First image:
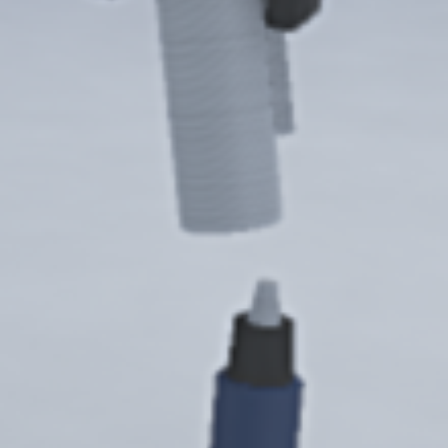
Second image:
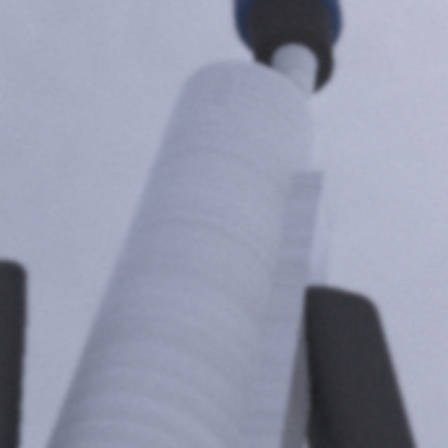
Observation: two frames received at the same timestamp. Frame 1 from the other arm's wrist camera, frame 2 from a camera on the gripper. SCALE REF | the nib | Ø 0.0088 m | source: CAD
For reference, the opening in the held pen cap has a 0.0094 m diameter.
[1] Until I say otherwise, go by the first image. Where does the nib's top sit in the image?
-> (267,282)

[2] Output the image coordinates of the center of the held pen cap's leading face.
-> (232,224)

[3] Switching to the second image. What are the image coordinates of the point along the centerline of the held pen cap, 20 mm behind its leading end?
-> (207,263)

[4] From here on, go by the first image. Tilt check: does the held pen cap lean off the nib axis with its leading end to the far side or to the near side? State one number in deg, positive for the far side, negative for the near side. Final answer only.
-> -5.2

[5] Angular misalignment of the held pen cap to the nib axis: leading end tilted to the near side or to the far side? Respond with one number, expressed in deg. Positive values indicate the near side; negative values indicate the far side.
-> 5.2

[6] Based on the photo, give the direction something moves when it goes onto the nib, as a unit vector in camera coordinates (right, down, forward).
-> [-0.06, 0.97, 0.22]

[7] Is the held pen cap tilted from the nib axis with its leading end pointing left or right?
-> right

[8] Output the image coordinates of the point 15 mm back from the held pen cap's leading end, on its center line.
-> (220,106)

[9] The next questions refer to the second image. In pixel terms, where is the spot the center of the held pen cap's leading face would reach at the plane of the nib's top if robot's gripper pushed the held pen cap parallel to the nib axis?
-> (242,80)

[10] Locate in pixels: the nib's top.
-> (298,93)

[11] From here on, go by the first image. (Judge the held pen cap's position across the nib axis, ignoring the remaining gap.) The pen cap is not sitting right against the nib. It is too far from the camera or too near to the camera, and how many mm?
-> Too far from the camera, by 2.0 mm.

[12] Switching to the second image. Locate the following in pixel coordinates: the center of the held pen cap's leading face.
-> (245,122)

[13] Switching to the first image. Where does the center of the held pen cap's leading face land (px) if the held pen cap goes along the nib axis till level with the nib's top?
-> (227,274)

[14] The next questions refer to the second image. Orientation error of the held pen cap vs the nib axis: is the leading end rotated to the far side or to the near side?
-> far side

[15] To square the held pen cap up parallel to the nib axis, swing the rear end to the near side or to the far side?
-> far side
